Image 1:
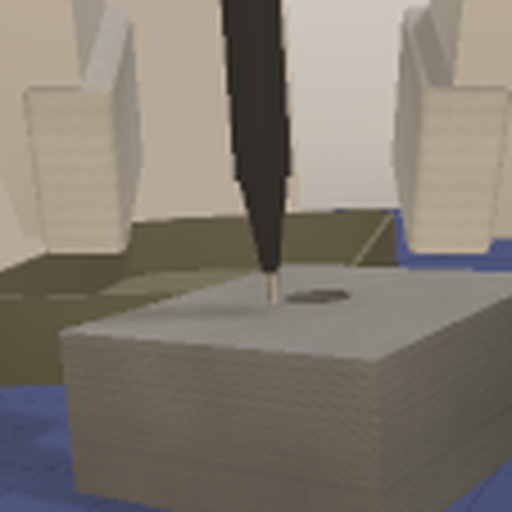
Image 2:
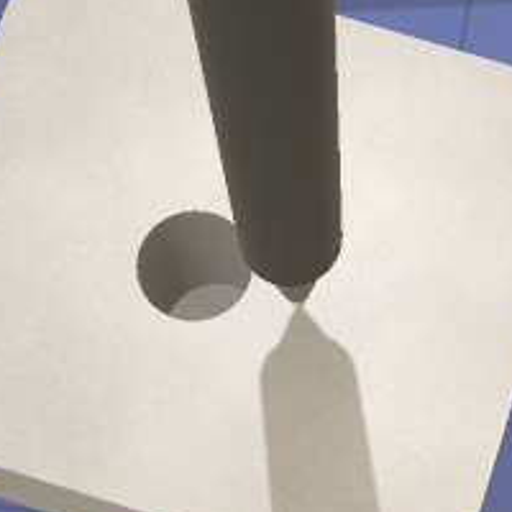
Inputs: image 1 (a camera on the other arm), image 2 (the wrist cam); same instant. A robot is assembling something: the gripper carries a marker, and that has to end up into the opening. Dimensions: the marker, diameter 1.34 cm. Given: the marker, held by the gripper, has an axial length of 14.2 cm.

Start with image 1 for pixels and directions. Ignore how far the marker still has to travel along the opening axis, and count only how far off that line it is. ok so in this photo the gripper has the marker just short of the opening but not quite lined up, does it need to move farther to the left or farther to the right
farther to the right
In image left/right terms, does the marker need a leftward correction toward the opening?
No
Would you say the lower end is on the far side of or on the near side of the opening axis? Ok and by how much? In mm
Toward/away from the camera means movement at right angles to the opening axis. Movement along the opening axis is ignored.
Near side, 13 mm
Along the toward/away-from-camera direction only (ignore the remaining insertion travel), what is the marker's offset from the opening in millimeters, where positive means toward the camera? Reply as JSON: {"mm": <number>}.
{"mm": 13}
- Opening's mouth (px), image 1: (317, 296)
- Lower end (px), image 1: (272, 304)
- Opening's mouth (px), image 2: (194, 265)
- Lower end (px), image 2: (298, 304)
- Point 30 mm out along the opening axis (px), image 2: (171, 193)
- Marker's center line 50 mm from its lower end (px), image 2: (283, 178)
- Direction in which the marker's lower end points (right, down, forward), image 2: [-0.02, 0.27, 0.96]
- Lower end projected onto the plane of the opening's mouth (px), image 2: (298, 307)
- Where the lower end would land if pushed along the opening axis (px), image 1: (273, 310)
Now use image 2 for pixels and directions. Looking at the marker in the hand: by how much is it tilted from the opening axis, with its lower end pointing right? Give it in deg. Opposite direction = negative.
0
